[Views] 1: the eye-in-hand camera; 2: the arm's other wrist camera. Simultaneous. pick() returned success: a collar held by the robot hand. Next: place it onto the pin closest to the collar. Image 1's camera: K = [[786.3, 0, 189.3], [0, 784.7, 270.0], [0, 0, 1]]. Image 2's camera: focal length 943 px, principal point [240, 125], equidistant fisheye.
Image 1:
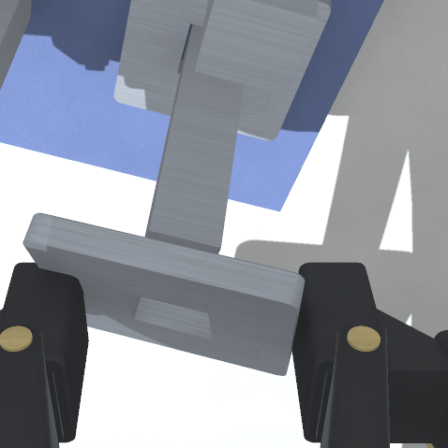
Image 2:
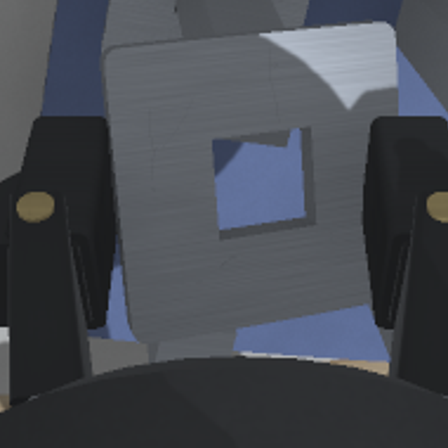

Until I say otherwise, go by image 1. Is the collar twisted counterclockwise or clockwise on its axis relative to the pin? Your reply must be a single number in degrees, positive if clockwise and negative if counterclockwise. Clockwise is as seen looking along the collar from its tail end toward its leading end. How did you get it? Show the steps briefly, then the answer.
Across its leading end, its midline runs from [61, 261] to [298, 319]
Matched to the pin, that would run from [58, 251] to [293, 327]
So it's rolled about 13° counterclockwise
=> -13
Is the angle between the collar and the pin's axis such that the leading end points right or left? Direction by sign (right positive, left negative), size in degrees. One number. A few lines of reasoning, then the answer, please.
Leading end at [176, 289]
10 mm back along its center line: [159, 346]
If it were straight, that would be at [167, 341]
The difference has a component of 7.3 px left
At about 6.31 px/mm, that's 7.3 / 6.31 = 1.2 mm
Its tail end leans asin(1.2 / 10) = 7° that way, so its leading end points right
=> 7
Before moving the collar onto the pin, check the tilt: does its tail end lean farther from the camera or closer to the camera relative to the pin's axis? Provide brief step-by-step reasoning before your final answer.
If it were straight, the collar would be seen about 55° from end-on
It's seen about 72° from end-on
Its tail end leans 72 - 55 = 17° farther from the camera, so its leading end points closer to the camera
=> farther
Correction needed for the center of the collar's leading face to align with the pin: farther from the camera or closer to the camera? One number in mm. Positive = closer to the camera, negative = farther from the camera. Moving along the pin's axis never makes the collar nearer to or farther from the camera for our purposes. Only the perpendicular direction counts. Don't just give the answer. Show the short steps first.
Image 1: leading end at [176, 289], pin at [177, 260]
Image 2: leading end at [255, 176], pin at [255, 103]
Let g be the gap along the axis, d the offset away from image 1's camera, and s the offset to the right in image 1
s ≈ 0.8 mm
In image 1 it looks 4.8 mm out along the axis: 0.8 g + 0.6 d = 4.8
In image 2 it looks 9.5 mm out along the axis: 0.44 g - 0.82 d - 0.37 s = 9.5
Solving: g = 10.7 mm, d = -6.2 mm
=> -6.2
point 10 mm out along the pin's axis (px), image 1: [169, 306]
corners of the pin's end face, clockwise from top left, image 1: [148, 230], [221, 247], [204, 287], [137, 272]
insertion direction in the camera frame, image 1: [0.13, -0.80, 0.59]
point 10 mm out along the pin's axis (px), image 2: [265, 134]
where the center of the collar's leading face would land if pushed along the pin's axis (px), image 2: [245, 141]
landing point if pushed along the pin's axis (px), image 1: [185, 239]
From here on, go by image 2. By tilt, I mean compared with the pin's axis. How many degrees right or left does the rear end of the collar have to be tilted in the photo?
13° left.
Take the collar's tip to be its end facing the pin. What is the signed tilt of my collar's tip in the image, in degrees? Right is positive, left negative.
-13°
